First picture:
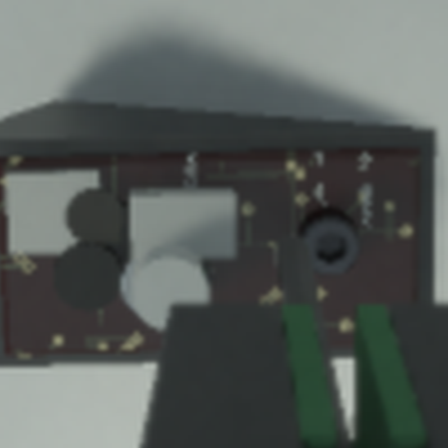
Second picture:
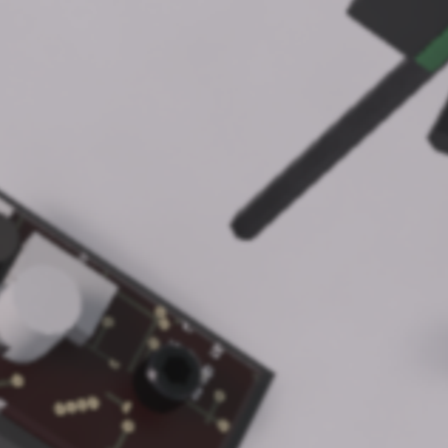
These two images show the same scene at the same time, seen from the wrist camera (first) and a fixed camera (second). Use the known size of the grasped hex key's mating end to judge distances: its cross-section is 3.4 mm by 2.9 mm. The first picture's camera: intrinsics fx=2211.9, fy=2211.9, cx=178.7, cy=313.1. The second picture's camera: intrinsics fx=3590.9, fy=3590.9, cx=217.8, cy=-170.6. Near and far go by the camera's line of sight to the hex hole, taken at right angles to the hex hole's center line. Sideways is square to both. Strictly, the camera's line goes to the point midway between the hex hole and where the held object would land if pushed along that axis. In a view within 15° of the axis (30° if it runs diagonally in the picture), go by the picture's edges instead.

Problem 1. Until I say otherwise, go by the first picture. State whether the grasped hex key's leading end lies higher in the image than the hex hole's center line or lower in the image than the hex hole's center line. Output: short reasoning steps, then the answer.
Tip at (291,249), hex hole at (330,247)
Gap along the axis ≈ 22.3 mm
Pushed straight in, it lands at (280,194)
Its miss has a component of 53.0 px up in the image
Scale that way ≈ 9.41 px/mm
Offset = 53.0 / 9.41 = 5.6 mm
=> higher

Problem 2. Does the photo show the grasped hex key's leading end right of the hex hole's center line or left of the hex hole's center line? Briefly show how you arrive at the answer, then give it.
Tip at (291,249), hex hole at (330,247)
Gap along the axis ≈ 22.3 mm
Pushed straight in, it lands at (280,194)
Its miss has a component of 51.0 px left
Scale that way ≈ 9.69 px/mm
Offset = 51.0 / 9.69 = 5.3 mm
=> left

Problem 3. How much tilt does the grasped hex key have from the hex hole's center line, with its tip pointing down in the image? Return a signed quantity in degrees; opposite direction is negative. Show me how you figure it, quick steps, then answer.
Tip at (291,249)
10 mm back along its center line: (296,278)
If it were straight, that would be at (296,278)
The difference has a component of 0.0 px up in the image
At about 10.85 px/mm, that's 0.0 / 10.85 = 0.0 mm
Its tail end leans asin(0.0 / 10) = 0° that way
=> 0
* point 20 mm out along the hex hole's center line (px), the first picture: (344,301)
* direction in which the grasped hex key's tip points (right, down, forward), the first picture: [0.00, -0.28, 0.96]
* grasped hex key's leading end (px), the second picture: (242,228)
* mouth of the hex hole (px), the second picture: (177,370)
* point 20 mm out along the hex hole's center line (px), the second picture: (251,305)
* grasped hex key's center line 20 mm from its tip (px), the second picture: (323,154)
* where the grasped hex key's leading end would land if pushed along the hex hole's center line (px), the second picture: (160,303)
